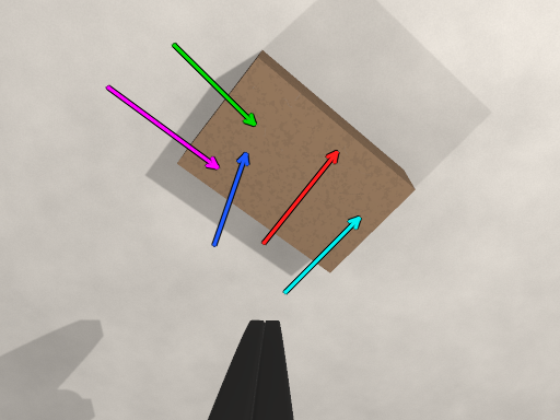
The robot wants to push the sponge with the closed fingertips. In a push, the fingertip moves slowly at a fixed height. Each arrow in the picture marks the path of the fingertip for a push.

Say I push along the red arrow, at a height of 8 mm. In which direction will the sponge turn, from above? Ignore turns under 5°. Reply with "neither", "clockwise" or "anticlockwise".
anticlockwise
